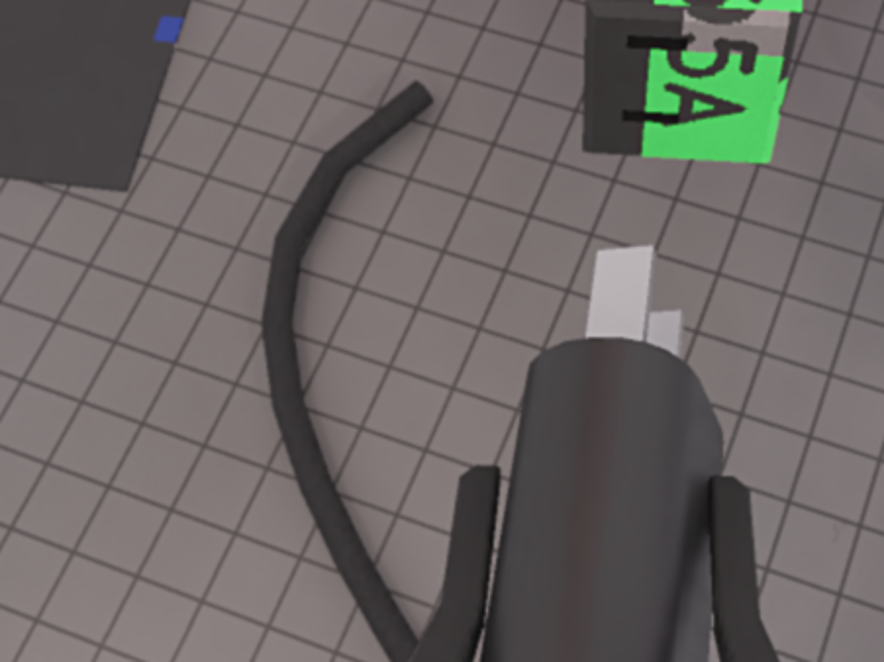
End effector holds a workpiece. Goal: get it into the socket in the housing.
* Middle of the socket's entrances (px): (653,81)
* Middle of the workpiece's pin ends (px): (642,282)
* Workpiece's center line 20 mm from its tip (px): (624,437)
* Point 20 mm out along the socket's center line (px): (648,220)
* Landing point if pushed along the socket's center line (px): (649,128)
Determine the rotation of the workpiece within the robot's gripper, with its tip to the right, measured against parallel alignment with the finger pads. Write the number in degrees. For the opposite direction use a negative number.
4
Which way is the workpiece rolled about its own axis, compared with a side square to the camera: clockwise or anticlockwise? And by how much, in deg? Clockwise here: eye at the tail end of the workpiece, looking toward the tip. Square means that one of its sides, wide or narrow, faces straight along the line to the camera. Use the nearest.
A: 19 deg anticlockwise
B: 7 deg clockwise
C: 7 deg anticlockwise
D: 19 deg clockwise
A
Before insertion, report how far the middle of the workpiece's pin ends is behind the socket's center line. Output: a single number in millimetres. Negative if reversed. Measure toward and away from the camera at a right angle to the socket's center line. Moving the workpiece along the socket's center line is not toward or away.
8.5
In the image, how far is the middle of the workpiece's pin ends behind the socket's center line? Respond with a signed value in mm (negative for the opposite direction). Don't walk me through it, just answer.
8.5
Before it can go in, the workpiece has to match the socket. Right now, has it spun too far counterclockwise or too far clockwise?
counterclockwise
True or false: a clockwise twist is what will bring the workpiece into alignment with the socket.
True
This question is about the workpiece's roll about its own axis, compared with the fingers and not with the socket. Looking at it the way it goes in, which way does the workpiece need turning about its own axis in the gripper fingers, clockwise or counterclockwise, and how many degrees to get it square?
18° clockwise
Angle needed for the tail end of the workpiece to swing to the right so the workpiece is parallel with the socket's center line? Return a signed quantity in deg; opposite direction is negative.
3
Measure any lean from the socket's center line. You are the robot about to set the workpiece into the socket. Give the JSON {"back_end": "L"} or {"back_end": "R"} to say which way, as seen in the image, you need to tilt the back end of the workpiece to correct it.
{"back_end": "R"}
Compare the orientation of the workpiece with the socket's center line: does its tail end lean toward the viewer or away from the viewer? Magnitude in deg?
1 deg toward
